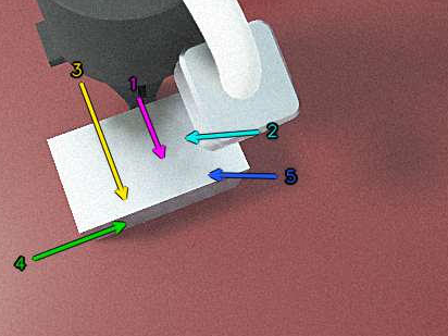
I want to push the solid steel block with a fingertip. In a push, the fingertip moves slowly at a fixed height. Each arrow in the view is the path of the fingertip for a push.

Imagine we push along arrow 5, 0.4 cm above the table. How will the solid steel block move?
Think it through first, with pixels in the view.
The push goes from [275, 176] to [211, 174].
In the view, it goes mostly left.
The center of mass is at [148, 165]. Projected to the push's height, it's at [149, 173].
The push's line passes through the center of mass.
Pushing left, through the center of mass, slides it with almost no turn.
Answer: It slides along with almost no turn.
